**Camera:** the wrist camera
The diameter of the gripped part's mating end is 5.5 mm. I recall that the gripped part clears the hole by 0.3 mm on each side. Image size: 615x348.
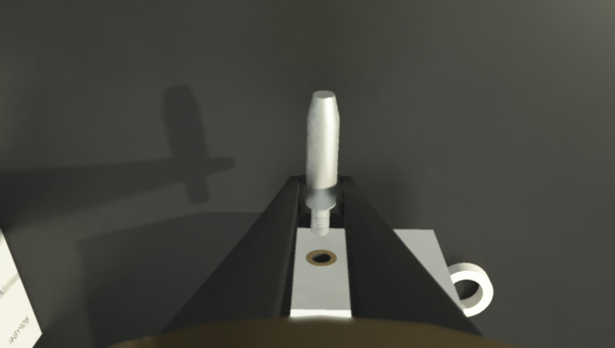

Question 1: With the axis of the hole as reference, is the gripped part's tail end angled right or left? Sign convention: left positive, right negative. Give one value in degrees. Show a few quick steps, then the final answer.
Tip at [319, 232]
30 mm back along its center line: [322, 144]
If it were straight, that would be at [320, 140]
The difference has a component of 1.7 px right
At about 3.56 px/mm, that's 1.7 / 3.56 = 0.5 mm
Its tail end leans asin(0.5 / 30) = 1° that way, so its tip points left
So: -1
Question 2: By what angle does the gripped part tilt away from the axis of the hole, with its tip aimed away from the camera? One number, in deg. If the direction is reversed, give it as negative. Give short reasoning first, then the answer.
Tip at [319, 232]
30 mm back along its center line: [322, 144]
If it were straight, that would be at [320, 140]
The difference has a component of 4.1 px toward the camera
At about 1.21 px/mm, that's 4.1 / 1.21 = 3.4 mm
Its tail end leans asin(3.4 / 30) = 7° that way, so its tip points away from the camera
So: +7
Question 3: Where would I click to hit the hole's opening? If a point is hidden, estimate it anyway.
[321, 257]
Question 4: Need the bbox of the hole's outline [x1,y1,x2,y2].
[311, 252, 330, 263]
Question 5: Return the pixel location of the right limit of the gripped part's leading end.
[326, 232]
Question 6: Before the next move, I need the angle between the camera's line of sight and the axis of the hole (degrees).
58 degrees
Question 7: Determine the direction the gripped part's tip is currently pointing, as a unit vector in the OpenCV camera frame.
[-0.01, 0.87, 0.50]
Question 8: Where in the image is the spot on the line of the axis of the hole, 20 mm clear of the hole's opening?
[322, 200]
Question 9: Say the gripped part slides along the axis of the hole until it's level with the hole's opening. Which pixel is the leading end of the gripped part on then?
[319, 257]
